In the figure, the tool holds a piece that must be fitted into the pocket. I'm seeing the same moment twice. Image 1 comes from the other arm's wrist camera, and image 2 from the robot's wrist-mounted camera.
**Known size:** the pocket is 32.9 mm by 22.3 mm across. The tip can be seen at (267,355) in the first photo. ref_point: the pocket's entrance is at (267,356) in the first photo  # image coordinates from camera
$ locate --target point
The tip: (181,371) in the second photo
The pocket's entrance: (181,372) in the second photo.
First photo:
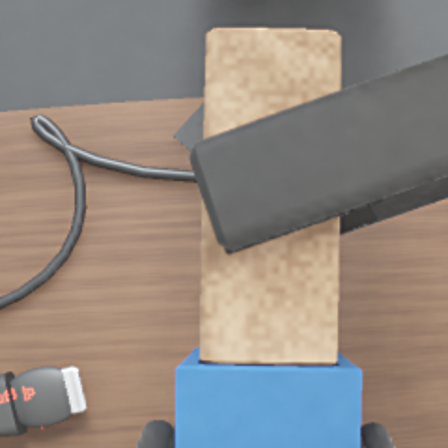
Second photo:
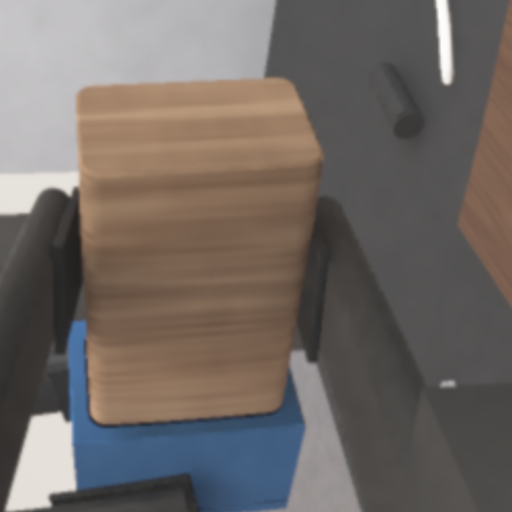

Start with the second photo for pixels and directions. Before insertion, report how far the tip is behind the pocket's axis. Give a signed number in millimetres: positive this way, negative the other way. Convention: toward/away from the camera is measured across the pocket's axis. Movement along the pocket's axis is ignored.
0
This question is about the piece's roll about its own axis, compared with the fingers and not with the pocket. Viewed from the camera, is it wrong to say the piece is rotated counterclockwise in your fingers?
No
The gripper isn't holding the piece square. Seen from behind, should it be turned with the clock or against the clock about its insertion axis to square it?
It should be turned with the clock.
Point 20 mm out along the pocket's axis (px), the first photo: (269,240)
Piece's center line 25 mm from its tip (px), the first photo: (269,210)
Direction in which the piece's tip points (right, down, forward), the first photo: [-0.02, 1.00, 0.00]
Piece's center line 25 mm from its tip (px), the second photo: (187,268)
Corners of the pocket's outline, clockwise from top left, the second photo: (83,330), (262,319), (286,413), (88,428)
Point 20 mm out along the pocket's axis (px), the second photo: (185,292)
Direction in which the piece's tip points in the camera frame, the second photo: [-0.01, 0.87, 0.50]
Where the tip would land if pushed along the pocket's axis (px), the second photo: (181,371)
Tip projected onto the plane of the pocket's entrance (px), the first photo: (267,356)
